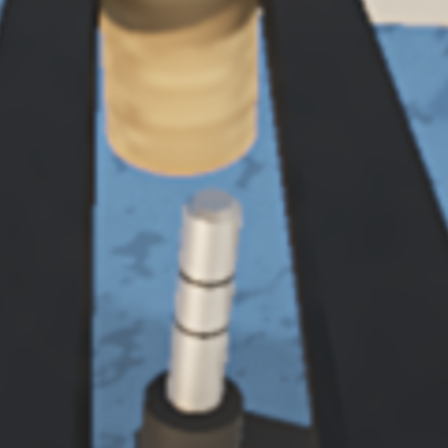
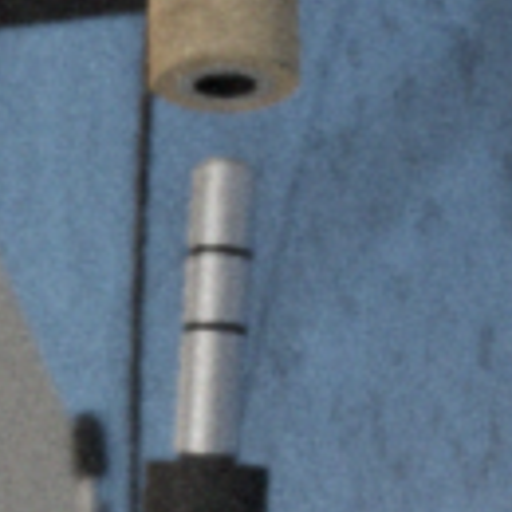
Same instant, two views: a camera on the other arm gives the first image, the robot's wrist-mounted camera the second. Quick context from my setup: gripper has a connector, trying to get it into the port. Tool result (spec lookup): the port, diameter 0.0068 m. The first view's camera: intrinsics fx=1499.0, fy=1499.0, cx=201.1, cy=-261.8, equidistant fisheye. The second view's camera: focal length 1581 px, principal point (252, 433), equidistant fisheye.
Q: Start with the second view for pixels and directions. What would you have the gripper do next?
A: Swing the connector's back end 5° right and 5° closer to the camera, pivoting on its tip. Move the connector 3.3 mm farther from the camera. Then slide it straight in.
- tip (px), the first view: (213, 200)
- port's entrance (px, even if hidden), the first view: (181, 131)
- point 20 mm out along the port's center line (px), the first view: (184, 269)
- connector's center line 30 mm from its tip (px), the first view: (193, 398)
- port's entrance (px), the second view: (225, 85)
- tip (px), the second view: (226, 162)
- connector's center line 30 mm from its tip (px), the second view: (207, 464)
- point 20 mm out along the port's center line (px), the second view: (229, 270)
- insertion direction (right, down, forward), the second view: [-0.02, -0.98, 0.18]
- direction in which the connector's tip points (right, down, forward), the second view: [0.06, -0.99, 0.10]
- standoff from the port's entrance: 9.8 mm
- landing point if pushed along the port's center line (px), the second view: (225, 72)
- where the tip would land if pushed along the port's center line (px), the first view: (213, 130)
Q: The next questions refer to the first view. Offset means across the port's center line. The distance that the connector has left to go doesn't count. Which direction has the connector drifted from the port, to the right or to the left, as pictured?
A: It has drifted to the right.
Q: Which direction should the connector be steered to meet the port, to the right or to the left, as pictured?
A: It should be steered to the left.
